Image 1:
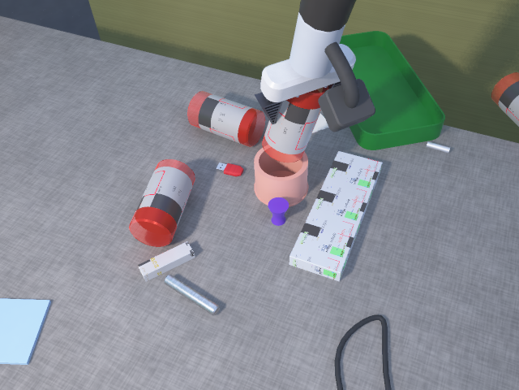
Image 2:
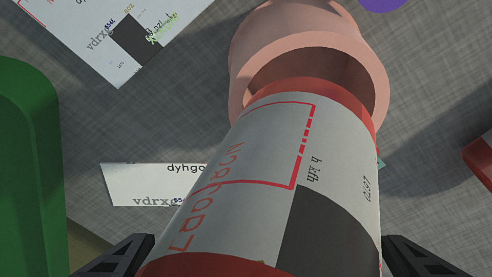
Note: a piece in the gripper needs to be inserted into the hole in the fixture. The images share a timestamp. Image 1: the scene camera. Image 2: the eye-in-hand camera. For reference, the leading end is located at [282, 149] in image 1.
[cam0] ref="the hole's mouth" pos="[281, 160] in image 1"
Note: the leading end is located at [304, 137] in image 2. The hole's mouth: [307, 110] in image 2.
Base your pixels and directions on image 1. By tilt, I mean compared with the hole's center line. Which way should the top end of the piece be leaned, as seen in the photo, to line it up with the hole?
Left

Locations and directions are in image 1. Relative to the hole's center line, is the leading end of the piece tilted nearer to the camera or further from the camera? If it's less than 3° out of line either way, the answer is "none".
nearer

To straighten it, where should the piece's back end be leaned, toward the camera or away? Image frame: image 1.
It should be leaned toward the camera.

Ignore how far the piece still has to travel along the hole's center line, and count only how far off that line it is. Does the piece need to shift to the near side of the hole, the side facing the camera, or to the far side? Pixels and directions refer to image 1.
near

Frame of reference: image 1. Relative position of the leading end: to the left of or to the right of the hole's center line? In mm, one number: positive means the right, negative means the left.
1.5

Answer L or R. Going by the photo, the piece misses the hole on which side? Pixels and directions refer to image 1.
R
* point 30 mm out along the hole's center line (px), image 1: [280, 143]
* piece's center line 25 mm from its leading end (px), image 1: [288, 133]
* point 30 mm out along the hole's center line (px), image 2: [320, 154]
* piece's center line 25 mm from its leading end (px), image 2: [293, 176]
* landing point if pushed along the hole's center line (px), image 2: [299, 116]
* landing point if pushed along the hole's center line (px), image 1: [282, 158]
